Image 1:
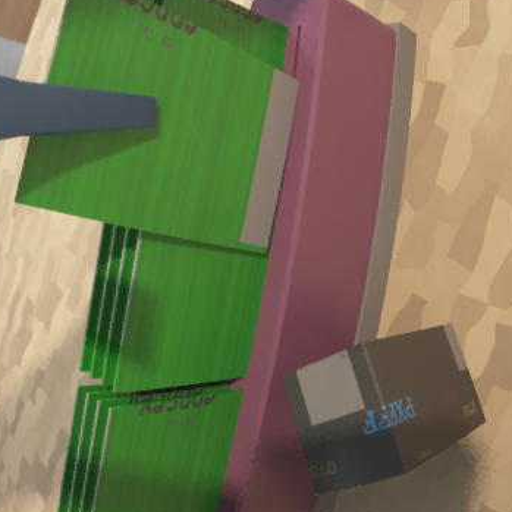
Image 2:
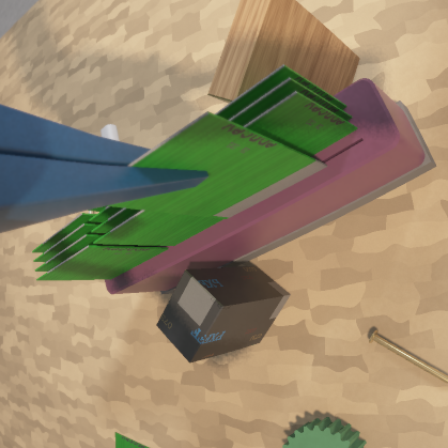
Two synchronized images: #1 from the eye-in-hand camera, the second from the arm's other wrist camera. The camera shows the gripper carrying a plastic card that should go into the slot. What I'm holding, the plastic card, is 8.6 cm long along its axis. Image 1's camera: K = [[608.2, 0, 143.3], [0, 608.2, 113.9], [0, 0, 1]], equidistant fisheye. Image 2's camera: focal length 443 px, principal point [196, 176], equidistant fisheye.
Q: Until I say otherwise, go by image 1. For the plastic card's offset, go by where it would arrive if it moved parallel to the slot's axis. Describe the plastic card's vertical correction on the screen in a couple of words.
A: Move it up
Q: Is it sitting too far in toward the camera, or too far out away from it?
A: Too far in toward the camera
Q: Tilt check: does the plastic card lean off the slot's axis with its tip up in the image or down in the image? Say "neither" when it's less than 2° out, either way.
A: Down
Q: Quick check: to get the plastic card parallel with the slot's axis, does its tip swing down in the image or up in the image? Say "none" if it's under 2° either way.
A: Up
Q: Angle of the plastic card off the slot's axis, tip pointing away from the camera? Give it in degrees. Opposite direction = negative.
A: 1
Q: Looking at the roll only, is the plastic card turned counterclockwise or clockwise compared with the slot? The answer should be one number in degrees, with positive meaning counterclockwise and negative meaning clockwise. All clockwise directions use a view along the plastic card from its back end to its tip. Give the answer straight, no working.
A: 0
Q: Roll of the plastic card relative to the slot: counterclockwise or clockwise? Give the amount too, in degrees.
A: 0°
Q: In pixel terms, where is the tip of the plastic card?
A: [283, 166]
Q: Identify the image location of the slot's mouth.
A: [289, 108]
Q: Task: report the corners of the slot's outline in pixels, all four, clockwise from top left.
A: [297, 29], [300, 29], [279, 191], [276, 191]
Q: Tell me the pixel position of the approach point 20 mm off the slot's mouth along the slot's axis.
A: [248, 94]
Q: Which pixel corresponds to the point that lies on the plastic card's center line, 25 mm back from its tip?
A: [230, 147]
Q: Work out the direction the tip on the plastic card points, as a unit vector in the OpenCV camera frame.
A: [0.74, 0.27, 0.62]
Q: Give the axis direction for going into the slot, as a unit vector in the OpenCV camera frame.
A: [0.77, 0.20, 0.61]
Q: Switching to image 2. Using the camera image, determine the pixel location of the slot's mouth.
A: [309, 170]
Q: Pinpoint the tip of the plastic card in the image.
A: [274, 193]
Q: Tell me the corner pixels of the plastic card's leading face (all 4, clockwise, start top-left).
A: [228, 216], [324, 166], [324, 168], [228, 218]
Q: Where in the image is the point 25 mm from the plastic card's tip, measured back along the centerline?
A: [245, 187]
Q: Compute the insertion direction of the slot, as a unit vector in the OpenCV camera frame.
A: [0.66, 0.13, 0.74]
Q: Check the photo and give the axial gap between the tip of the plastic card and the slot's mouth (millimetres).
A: 2.3
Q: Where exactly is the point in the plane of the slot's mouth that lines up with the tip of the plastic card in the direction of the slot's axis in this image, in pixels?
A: [277, 194]
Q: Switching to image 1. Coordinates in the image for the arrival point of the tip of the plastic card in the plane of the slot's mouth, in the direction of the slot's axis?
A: [287, 167]
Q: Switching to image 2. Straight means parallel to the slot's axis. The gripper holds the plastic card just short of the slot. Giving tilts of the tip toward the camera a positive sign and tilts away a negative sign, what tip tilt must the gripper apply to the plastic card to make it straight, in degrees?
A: +5°
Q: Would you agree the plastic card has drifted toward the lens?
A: No
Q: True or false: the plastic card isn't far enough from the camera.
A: False
